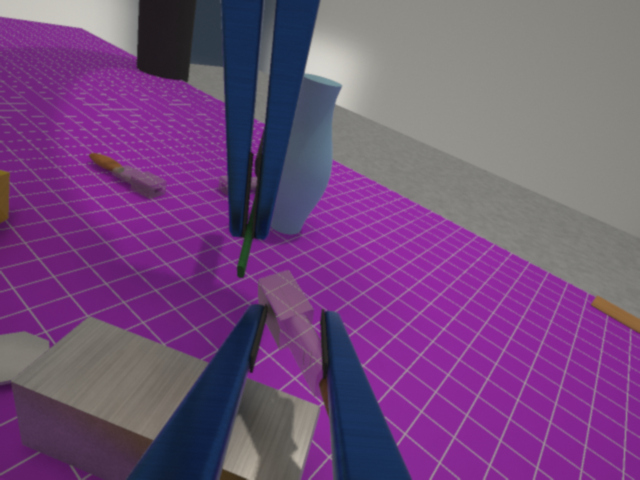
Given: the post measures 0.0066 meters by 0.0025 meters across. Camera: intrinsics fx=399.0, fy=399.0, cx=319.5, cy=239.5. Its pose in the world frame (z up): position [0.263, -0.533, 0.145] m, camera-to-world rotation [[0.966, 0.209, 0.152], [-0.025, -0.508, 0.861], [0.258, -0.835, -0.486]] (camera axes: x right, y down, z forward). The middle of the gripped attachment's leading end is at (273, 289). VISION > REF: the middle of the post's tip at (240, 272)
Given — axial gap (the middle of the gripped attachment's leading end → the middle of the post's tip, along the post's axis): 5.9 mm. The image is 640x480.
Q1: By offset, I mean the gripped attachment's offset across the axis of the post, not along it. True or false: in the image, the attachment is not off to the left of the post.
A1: True
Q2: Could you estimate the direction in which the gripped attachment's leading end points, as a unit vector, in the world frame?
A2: [-0.48, 0.87, 0.08]
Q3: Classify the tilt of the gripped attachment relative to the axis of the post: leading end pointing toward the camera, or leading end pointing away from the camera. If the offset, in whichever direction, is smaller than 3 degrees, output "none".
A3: away
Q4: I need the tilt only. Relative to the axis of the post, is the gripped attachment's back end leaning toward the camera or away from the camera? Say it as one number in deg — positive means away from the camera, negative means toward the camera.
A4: -10
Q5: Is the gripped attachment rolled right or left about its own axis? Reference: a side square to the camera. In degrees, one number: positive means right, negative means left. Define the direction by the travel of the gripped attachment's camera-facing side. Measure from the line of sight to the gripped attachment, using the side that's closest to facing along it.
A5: 19
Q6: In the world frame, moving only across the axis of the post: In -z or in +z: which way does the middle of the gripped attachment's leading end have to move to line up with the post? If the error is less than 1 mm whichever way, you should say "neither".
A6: -z
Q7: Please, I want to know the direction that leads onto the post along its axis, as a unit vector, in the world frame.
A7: [0.00, 0.96, 0.27]
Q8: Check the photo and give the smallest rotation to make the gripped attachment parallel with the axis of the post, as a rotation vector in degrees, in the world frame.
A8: [9, 8, -28]
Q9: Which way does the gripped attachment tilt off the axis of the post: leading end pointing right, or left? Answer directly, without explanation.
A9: left
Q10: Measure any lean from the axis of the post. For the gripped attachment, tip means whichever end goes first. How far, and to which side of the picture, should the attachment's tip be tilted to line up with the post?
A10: 29° to the right
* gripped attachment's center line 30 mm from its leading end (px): (313, 360)
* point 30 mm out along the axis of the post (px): (221, 350)
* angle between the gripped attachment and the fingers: 39 degrees
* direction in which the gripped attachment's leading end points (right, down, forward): [-0.46, -0.61, 0.64]
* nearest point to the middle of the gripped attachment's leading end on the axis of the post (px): (237, 285)
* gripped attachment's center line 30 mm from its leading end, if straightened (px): (260, 373)
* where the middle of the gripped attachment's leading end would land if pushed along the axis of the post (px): (275, 276)
